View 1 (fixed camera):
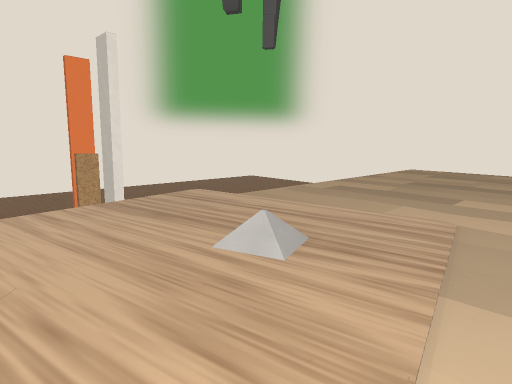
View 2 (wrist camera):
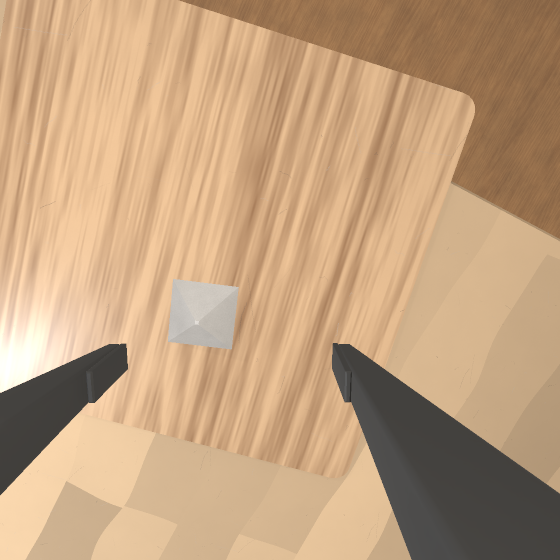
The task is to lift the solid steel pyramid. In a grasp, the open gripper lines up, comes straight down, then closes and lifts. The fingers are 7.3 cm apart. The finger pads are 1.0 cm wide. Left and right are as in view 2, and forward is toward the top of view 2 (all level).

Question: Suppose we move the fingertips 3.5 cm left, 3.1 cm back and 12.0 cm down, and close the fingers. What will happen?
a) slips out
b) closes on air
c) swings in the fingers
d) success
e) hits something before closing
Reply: b

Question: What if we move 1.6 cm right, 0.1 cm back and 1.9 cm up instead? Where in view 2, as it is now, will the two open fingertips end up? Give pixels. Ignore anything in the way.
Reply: [157, 380] and [393, 379]

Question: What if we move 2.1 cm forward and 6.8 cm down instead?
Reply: [175, 271] and [313, 272]
